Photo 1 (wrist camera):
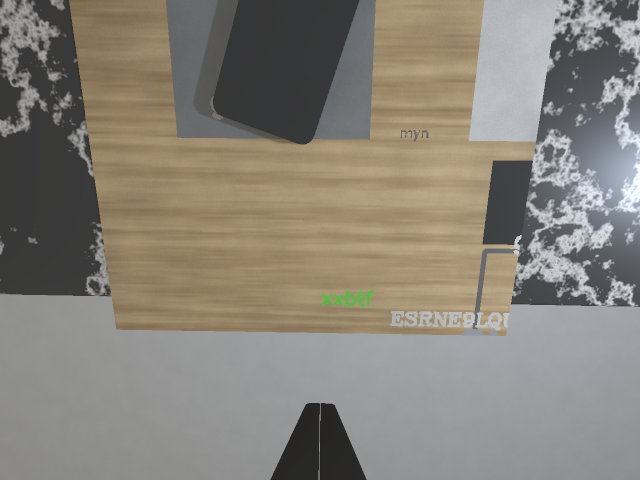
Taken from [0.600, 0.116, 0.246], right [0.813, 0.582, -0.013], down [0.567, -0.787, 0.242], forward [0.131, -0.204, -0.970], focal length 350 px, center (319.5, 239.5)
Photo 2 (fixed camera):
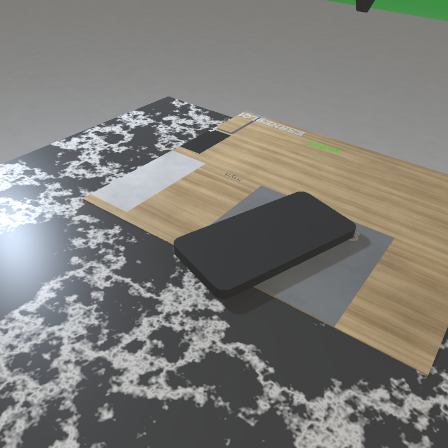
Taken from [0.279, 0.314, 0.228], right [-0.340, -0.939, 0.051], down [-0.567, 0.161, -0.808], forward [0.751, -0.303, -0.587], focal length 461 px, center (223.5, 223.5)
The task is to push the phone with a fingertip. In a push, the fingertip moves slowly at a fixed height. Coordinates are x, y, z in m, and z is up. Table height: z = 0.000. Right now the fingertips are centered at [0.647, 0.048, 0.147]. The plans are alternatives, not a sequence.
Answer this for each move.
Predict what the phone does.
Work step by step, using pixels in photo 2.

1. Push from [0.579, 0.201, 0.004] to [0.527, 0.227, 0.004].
Center of mass: [268, 237]
Path: [215, 215] to [205, 259]
Looking along the push, its line passes 0.045 m right of the center of mass.
Pushing on the right turns it counterclockwise.
Answer: It slides, and turns counterclockwise by about 20° (seen from above).

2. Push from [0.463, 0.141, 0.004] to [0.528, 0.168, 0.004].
Center of mass: [268, 237]
Path: [351, 293] to [276, 244]
Looking along the push, its line passes 0.001 m left of the center of mass.
That leaves almost no lever to turn it.
Answer: It slides along with almost no turn.
